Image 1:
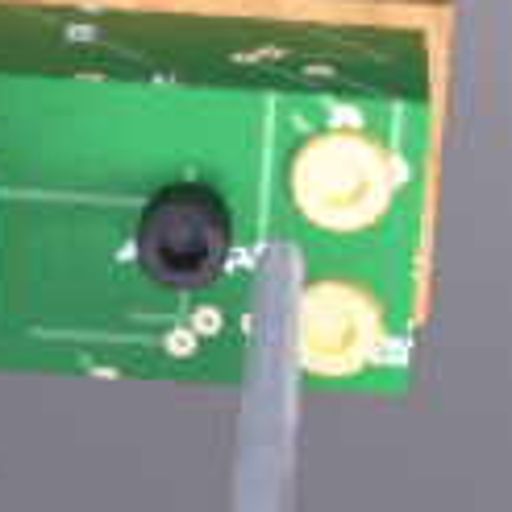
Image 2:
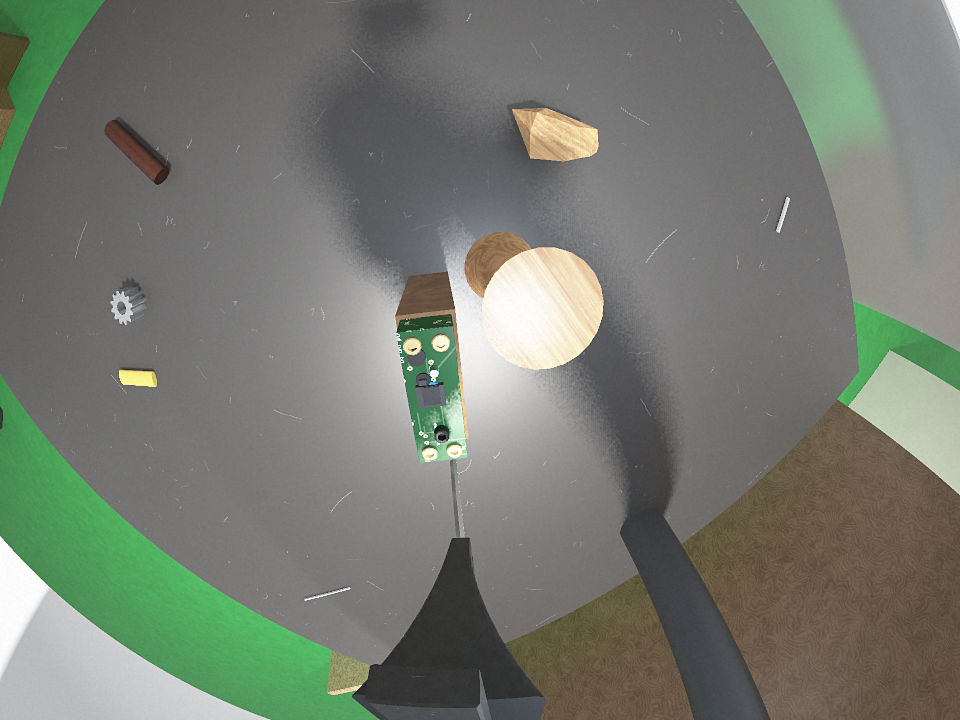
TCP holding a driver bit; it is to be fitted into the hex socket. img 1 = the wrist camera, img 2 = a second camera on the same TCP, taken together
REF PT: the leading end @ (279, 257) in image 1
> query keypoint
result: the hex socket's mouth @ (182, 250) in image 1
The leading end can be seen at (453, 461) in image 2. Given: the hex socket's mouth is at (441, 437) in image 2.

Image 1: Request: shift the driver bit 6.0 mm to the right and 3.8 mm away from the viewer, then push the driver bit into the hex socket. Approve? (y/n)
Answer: No. That move goes the wrong way. Move the driver bit 6.0 mm to the left and 3.8 mm away from the viewer. Then push it straight in.
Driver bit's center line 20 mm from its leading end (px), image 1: (269, 395)
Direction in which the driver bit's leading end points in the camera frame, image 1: [-0.02, -0.34, 0.94]
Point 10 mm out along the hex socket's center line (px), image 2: (442, 452)
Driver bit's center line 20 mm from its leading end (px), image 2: (456, 496)
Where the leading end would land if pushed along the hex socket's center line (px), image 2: (452, 448)
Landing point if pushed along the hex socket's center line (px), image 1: (282, 206)

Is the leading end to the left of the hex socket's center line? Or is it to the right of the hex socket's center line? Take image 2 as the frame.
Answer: Right
